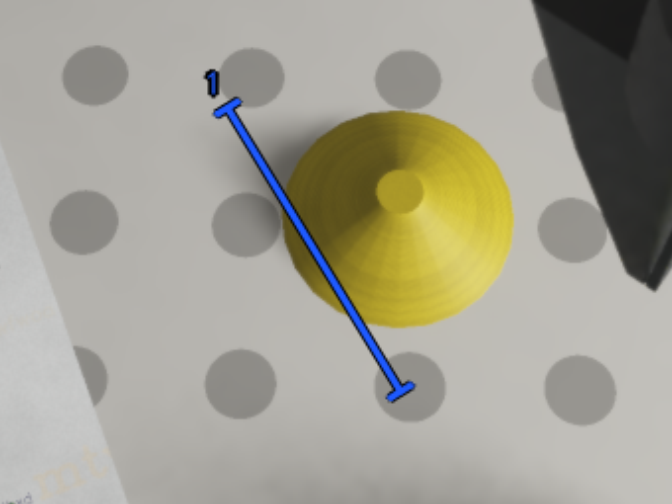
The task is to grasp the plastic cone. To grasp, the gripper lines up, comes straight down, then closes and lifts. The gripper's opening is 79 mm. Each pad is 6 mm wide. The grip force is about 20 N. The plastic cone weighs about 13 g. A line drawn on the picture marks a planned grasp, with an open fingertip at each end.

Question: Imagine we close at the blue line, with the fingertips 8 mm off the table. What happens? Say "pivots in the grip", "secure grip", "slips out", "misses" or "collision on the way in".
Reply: misses
